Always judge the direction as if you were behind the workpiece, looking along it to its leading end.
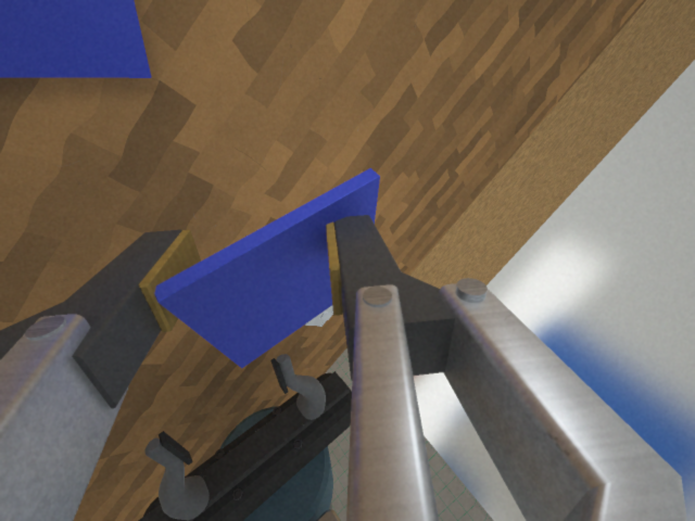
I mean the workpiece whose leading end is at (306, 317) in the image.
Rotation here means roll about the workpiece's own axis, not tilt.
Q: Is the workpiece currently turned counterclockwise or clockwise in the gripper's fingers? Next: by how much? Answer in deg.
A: 31.7 degrees counterclockwise
